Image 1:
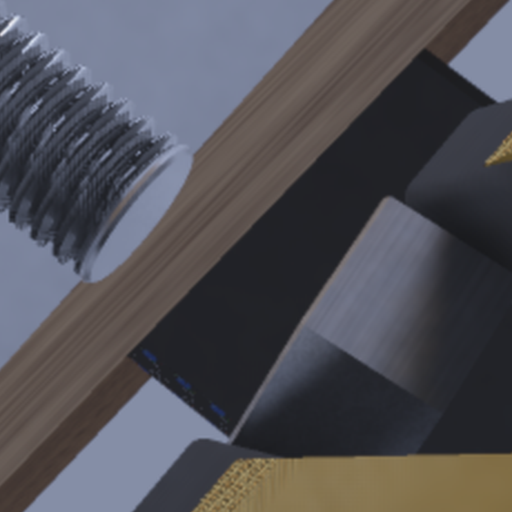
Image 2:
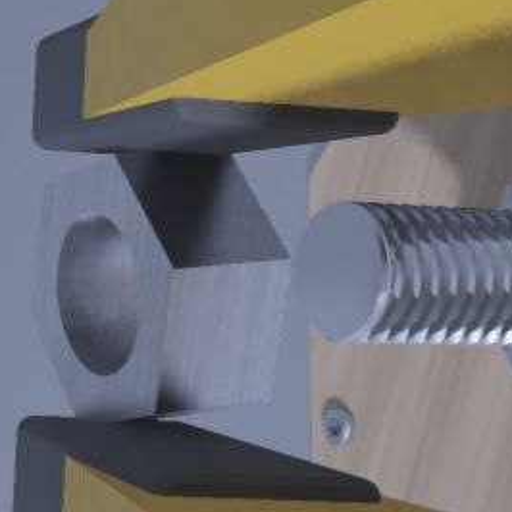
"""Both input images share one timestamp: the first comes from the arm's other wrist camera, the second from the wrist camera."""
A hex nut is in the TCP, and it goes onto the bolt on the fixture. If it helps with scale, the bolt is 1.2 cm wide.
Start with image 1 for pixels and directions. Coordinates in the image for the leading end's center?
(308, 321)

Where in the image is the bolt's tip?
(141, 218)

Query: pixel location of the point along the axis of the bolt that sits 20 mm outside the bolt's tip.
(375, 403)

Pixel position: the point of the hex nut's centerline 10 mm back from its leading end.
(437, 404)

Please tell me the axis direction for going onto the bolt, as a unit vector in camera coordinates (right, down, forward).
[-0.77, -0.61, 0.18]

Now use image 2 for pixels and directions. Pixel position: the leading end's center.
(211, 283)

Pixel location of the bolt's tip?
(336, 271)

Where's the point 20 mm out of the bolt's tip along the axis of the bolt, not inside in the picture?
(130, 264)

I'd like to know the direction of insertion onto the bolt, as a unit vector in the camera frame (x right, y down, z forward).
[0.90, 0.04, 0.44]

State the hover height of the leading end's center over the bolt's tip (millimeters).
13 mm

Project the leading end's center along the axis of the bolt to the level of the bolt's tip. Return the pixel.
(345, 288)

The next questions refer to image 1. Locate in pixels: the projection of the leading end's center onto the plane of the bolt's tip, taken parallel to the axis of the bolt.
(153, 199)

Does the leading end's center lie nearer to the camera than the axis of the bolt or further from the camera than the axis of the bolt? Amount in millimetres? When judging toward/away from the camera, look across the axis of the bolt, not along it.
Nearer, 1 mm

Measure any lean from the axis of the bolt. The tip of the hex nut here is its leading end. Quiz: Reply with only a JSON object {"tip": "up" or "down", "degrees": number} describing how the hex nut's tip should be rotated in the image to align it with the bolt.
{"tip": "up", "degrees": 5.5}

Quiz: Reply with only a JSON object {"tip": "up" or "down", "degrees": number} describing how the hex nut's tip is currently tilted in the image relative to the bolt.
{"tip": "down", "degrees": 5.5}

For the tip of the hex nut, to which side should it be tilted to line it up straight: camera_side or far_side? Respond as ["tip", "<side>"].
["tip", "far_side"]

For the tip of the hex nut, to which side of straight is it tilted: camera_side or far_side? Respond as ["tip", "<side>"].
["tip", "camera_side"]
